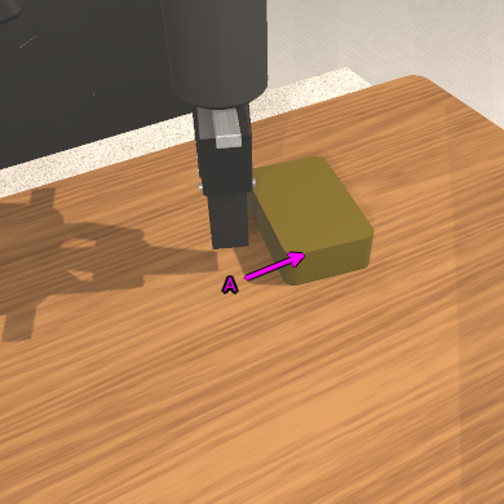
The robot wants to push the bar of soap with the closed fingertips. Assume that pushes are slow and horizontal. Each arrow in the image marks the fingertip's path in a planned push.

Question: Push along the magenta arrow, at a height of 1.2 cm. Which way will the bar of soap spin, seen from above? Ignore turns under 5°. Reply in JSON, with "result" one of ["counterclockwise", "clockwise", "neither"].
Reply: {"result": "counterclockwise"}
